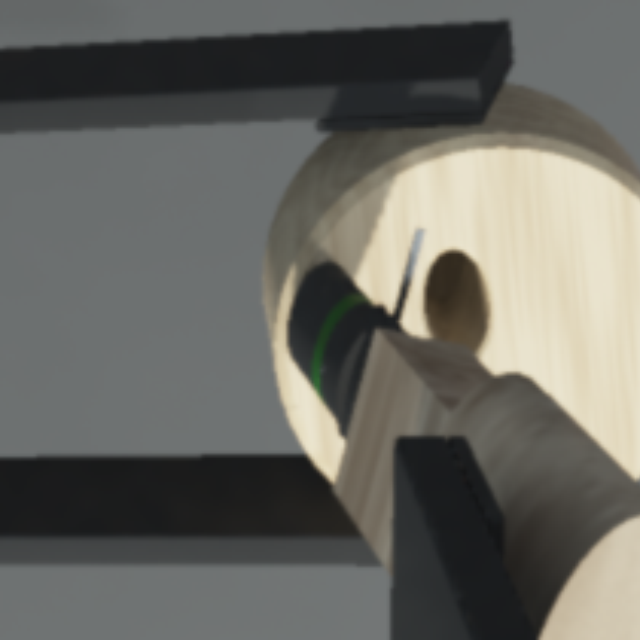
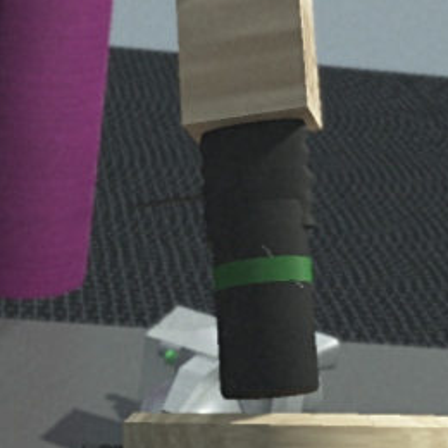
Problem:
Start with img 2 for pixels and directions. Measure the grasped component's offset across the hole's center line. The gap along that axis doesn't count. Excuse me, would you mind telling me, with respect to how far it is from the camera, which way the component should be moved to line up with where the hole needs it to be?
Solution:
Farther from the camera
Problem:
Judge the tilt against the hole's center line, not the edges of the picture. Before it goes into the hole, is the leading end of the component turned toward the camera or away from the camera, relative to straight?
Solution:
toward
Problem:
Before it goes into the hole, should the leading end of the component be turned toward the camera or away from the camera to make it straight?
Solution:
away
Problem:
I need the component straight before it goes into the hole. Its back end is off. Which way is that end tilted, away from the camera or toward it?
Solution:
Away from the camera.
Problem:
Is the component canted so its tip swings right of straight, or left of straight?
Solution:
Right
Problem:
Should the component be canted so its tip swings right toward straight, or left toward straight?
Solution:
Left
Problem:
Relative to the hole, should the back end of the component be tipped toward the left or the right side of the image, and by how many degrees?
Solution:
Toward the right side, 4 degrees
